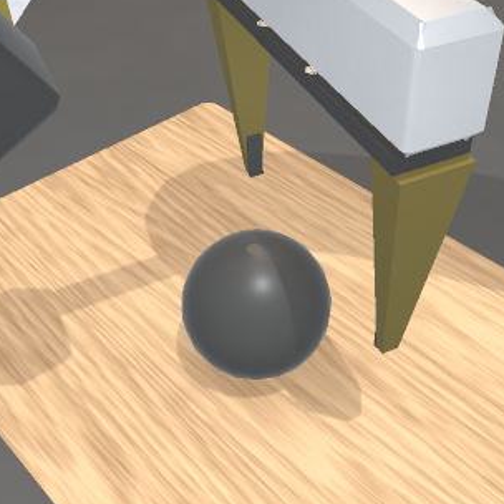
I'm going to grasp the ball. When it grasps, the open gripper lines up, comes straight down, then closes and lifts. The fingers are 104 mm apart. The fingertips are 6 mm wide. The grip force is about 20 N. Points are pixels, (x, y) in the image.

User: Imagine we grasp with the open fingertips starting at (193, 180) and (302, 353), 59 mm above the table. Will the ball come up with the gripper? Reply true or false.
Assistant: false
